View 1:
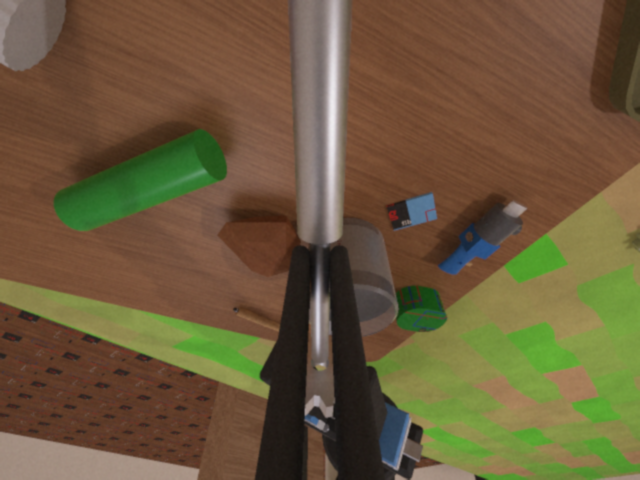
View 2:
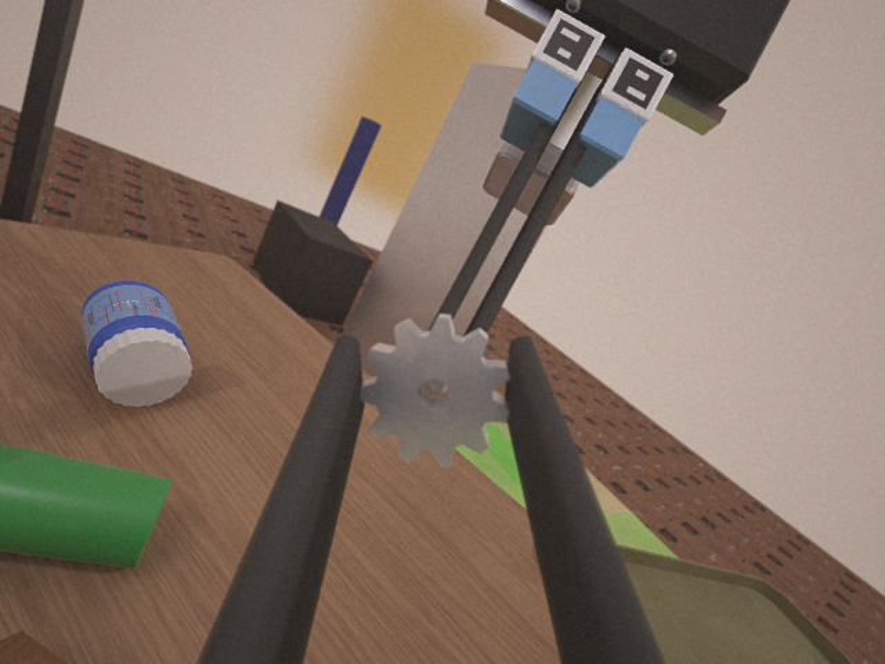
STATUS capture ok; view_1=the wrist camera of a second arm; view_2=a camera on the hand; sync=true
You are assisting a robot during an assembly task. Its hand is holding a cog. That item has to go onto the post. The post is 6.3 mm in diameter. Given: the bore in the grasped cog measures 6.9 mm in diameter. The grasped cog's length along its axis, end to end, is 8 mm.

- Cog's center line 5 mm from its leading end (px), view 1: (319, 369)
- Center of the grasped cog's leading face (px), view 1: (319, 362)
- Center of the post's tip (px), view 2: (436, 383)
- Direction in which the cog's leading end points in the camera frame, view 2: [0.08, -0.15, 0.99]
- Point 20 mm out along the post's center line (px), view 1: (319, 390)
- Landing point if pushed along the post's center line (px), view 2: (436, 383)
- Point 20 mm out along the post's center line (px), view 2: (434, 402)
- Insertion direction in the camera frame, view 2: [0.01, -0.06, 1.00]
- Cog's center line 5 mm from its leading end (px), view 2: (434, 390)
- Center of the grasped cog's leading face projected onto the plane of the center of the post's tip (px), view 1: (319, 358)
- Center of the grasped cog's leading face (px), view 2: (436, 385)

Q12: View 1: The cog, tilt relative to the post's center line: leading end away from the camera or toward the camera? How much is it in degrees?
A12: 6° toward

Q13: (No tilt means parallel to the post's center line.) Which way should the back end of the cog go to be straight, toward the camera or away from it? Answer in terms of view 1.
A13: Toward the camera, by 6°.
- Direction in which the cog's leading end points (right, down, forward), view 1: [0.02, -0.79, -0.61]
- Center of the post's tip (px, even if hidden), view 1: (319, 358)
